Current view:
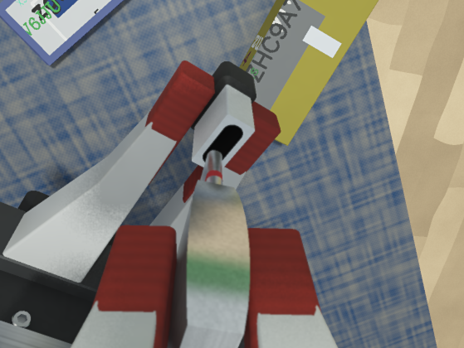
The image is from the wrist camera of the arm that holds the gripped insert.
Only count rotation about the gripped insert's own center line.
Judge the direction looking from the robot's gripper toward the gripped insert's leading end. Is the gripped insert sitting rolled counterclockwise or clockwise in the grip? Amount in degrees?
13° clockwise
